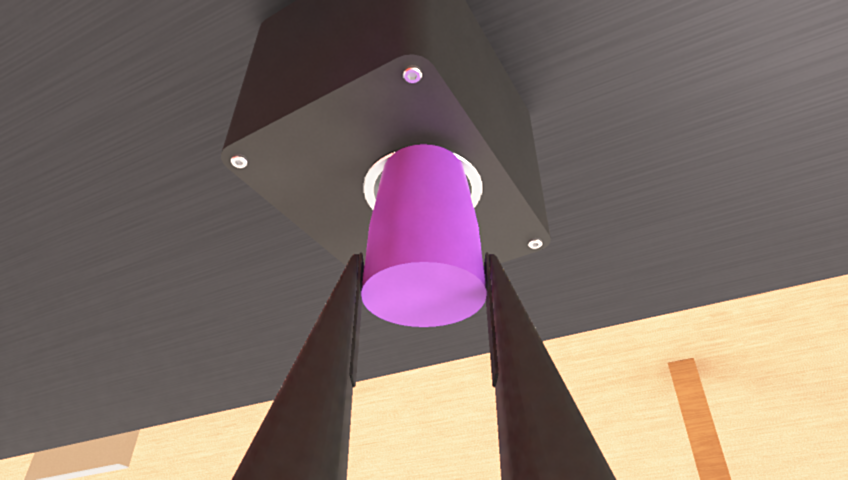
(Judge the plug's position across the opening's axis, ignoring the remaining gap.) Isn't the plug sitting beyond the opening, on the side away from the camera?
No
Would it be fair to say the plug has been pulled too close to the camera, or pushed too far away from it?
pulled
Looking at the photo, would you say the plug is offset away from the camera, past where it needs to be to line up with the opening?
No
